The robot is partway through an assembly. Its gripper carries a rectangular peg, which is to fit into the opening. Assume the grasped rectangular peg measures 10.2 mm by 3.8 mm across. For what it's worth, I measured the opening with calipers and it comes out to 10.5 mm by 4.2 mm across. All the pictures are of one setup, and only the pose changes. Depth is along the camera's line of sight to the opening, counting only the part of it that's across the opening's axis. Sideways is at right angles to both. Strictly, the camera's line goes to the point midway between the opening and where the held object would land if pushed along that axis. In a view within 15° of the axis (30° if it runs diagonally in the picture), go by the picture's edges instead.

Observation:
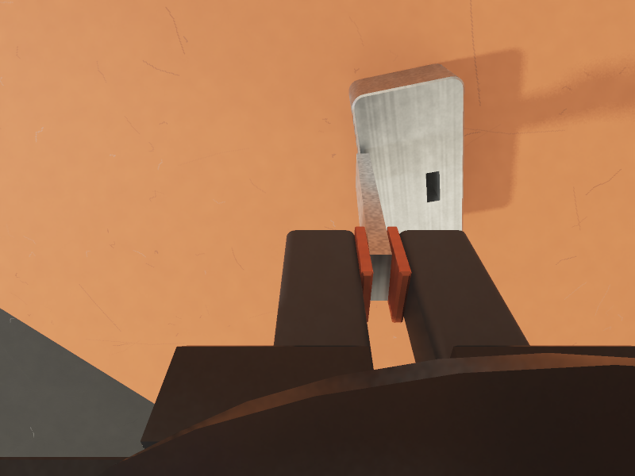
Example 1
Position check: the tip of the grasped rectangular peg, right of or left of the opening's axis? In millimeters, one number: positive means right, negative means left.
-18.2

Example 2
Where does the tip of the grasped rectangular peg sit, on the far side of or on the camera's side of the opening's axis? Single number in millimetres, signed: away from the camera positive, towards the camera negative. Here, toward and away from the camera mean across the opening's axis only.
-16.0

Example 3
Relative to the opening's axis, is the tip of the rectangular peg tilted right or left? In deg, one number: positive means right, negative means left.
0

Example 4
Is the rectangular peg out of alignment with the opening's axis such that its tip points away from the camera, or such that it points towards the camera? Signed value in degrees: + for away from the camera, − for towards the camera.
+4
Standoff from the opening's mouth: 2.5 mm

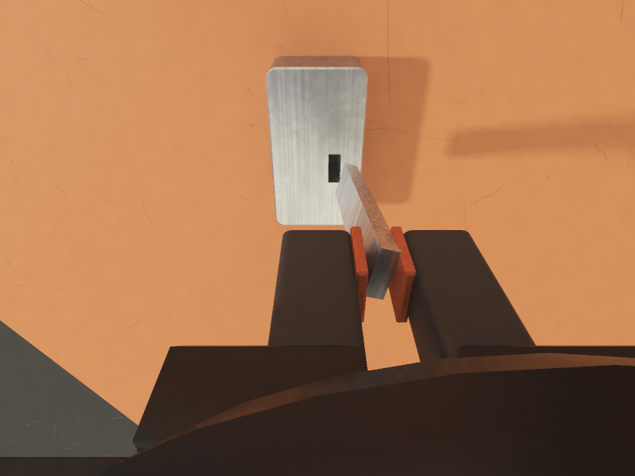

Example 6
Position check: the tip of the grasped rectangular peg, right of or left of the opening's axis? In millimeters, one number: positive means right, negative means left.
+3.3

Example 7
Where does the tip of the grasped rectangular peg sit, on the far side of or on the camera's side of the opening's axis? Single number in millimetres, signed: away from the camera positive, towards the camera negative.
-2.6

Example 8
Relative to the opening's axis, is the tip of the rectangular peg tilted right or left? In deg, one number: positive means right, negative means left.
-4

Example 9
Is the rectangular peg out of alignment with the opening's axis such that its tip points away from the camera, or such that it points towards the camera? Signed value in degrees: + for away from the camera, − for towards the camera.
+8
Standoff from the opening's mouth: 15.3 mm

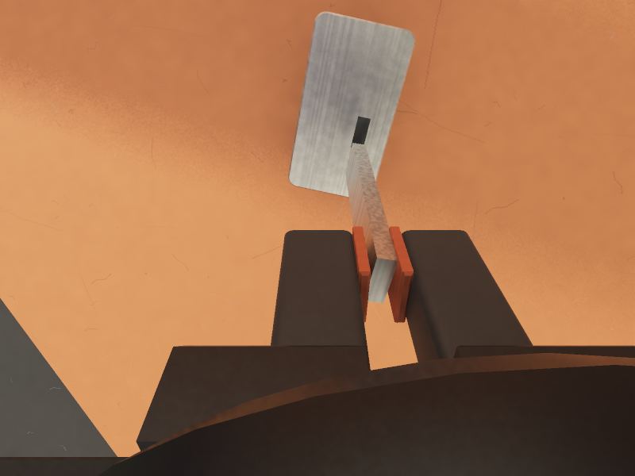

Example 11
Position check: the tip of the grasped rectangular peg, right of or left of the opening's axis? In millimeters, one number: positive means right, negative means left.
-2.0

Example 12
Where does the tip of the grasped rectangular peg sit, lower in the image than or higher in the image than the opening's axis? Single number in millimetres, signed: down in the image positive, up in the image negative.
+4.1

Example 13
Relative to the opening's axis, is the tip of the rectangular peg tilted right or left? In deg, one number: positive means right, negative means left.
-4

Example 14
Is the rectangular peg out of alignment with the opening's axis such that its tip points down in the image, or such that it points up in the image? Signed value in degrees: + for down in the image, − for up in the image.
-7

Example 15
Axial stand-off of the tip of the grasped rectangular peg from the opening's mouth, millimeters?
Can't tell exactly from nearly end-on: roughly 11 to 26 mm. A side view would help.

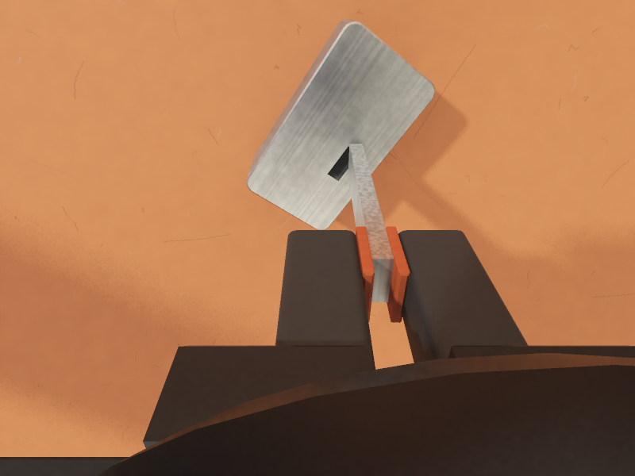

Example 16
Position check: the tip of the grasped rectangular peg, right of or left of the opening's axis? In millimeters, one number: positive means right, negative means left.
+3.7

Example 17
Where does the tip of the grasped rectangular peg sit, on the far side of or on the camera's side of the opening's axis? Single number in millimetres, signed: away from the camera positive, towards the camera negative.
-0.3

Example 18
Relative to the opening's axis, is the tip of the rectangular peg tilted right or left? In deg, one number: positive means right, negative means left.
+3

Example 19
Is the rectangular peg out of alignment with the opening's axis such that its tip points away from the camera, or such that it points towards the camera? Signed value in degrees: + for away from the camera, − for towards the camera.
-2
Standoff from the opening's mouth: 0.5 mm

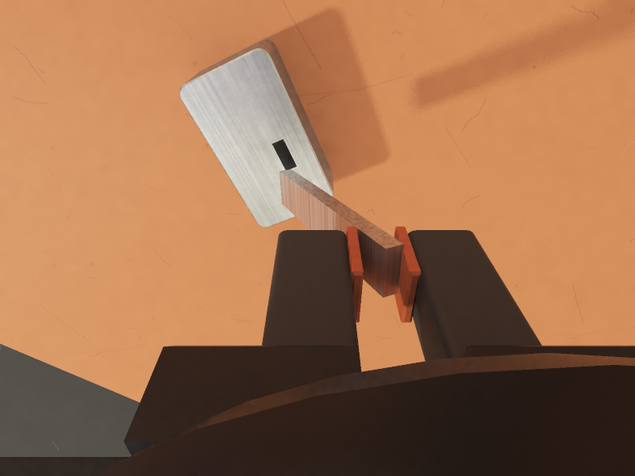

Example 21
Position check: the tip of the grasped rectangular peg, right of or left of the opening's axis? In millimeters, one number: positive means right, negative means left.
+2.2

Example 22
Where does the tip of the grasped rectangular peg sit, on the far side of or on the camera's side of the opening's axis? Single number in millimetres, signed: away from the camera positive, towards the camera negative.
+2.1

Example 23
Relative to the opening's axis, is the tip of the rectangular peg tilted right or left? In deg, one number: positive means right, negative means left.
-22

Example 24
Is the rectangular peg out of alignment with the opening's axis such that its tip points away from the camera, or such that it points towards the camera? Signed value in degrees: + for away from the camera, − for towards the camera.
+14
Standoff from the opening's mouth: 18.4 mm

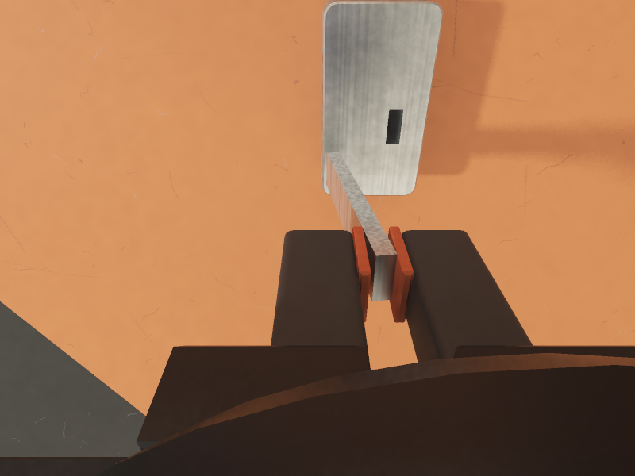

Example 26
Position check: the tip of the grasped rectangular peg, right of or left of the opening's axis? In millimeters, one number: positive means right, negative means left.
-20.9

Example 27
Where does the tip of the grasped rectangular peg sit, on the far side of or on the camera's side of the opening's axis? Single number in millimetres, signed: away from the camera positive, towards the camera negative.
+4.1

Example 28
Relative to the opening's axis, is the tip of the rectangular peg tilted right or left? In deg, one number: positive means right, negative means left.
-8

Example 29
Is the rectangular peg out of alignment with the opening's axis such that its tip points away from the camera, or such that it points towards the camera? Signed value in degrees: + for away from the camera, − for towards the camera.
+1
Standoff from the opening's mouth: 7.0 mm

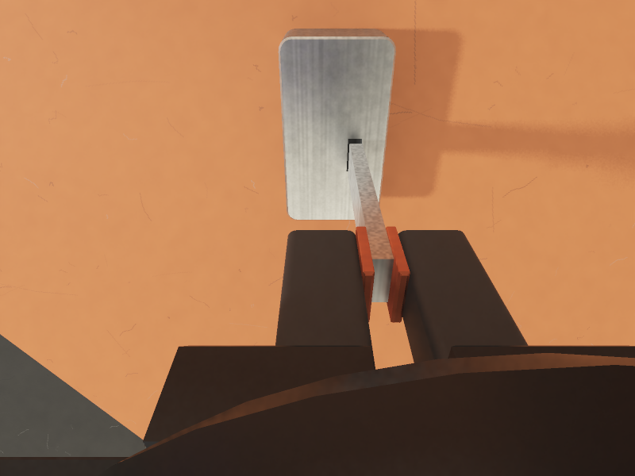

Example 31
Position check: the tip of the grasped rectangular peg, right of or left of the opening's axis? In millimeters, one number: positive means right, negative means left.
0.0

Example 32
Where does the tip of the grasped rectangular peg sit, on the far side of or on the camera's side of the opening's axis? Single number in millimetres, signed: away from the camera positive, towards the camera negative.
0.0

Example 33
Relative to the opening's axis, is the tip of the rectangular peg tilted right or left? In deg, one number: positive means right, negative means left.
0

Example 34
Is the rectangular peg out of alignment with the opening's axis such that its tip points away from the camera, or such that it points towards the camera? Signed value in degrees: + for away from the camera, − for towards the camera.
0
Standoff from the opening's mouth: 3.4 mm

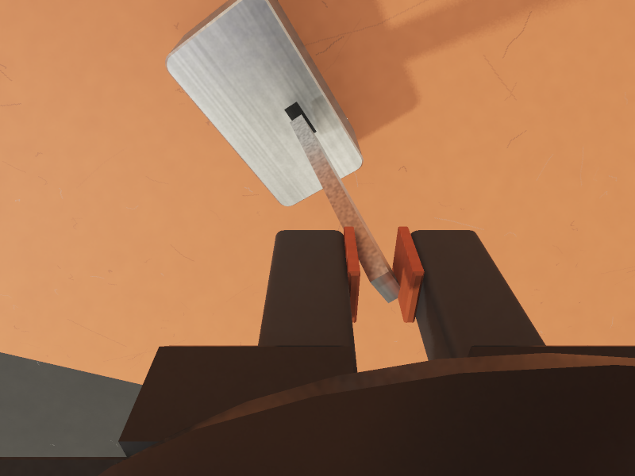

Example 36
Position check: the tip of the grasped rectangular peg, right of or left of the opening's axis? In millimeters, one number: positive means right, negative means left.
+0.8

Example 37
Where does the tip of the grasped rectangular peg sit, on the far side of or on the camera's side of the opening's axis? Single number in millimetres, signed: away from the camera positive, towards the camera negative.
+1.3

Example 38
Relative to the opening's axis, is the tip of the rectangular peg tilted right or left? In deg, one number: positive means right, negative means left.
-13

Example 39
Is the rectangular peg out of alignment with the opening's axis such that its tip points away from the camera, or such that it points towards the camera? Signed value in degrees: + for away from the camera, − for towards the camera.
-7
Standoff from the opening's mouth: 4.2 mm
